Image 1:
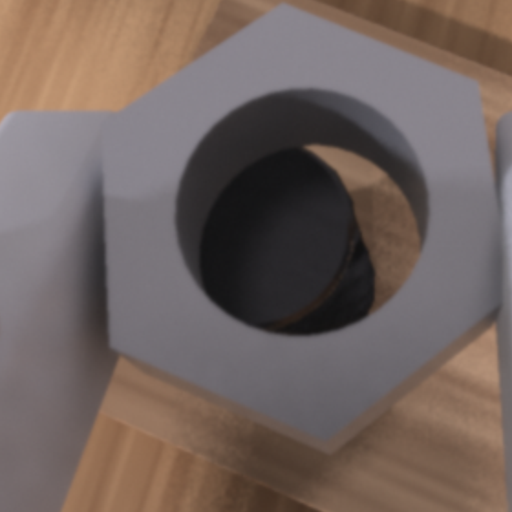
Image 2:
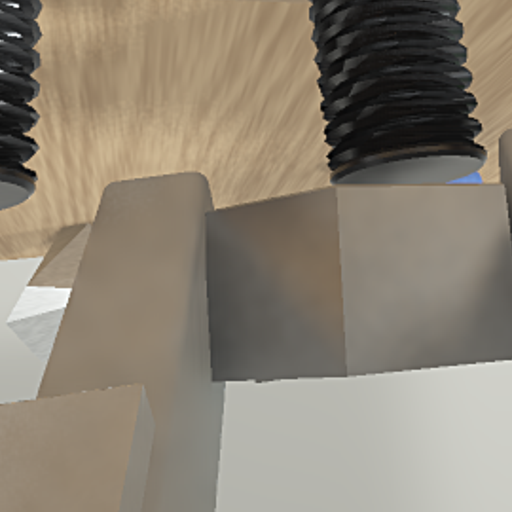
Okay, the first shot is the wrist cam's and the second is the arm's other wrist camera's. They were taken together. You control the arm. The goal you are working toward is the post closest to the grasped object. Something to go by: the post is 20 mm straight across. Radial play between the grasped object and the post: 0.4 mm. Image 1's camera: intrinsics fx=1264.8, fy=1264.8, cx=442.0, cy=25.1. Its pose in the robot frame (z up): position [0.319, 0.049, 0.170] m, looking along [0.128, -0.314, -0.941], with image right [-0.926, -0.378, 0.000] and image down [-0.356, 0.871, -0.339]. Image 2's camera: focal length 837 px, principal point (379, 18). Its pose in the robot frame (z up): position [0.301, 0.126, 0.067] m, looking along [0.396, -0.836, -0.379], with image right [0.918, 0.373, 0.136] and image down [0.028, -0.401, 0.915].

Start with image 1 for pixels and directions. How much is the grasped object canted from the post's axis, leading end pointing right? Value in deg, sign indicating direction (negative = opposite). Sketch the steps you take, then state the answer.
Leading end at (310, 251)
10 mm back along its center line: (306, 227)
If it were straight, that would be at (299, 231)
The difference has a component of 7.0 px right
At about 11.44 px/mm, that's 7.0 / 11.44 = 0.6 mm
Its tail end leans asin(0.6 / 10) = 3° that way, so its leading end points left
Answer: -3
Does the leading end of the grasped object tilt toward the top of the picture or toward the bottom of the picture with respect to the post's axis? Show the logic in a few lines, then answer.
Leading end at (310, 251)
10 mm back along its center line: (306, 227)
If it were straight, that would be at (299, 231)
The difference has a component of 4.7 px toward the top of the picture
At about 11.39 px/mm, that's 4.7 / 11.39 = 0.4 mm
Its tail end leans asin(0.4 / 10) = 2° that way, so its leading end points toward the bottom of the picture
Answer: down
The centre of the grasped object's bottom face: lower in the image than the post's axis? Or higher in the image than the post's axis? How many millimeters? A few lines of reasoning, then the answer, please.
Leading end at (310, 251), post at (255, 229)
Gap along the axis ≈ 3.5 mm
Pushed straight on, it lands at (313, 257)
Its miss has a component of 27.9 px toward the bottom of the picture
Scale that way ≈ 10.23 px/mm
Offset = 27.9 / 10.23 = 2.7 mm
Answer: 2.7 mm lower
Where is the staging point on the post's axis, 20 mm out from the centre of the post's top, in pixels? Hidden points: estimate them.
(222, 184)
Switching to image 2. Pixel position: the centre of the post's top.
(409, 175)
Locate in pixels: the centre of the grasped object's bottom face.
(365, 207)
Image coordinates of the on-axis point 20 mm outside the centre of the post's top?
(436, 352)
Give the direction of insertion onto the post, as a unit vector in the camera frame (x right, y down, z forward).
[-0.14, -0.92, 0.38]
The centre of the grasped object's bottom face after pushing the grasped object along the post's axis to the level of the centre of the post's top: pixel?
(361, 177)
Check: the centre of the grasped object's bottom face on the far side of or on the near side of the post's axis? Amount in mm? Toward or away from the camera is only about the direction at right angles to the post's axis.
2.9 mm to the near side
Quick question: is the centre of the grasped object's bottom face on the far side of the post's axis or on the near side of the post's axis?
near side
